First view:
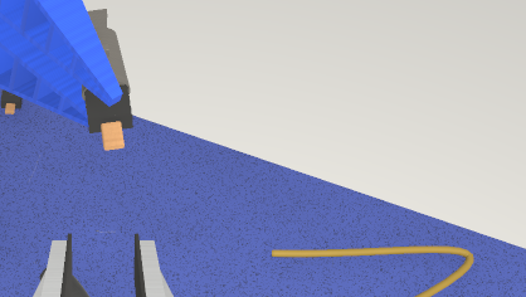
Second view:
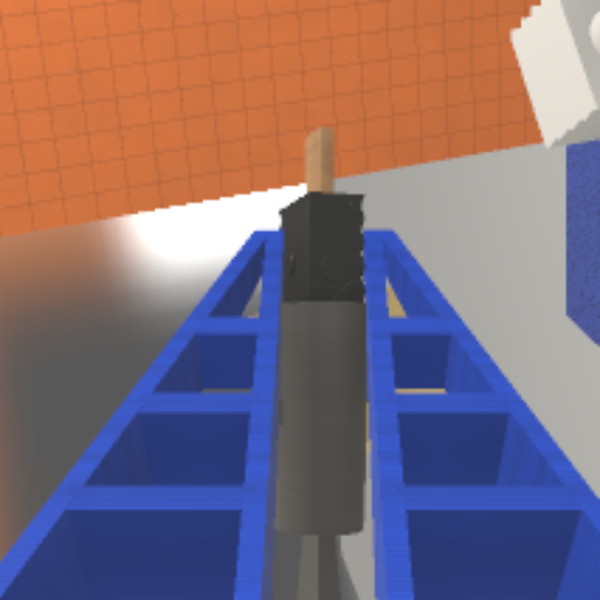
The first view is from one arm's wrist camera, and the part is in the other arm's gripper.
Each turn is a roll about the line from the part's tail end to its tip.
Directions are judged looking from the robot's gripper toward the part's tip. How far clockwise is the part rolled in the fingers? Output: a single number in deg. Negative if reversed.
+17.6
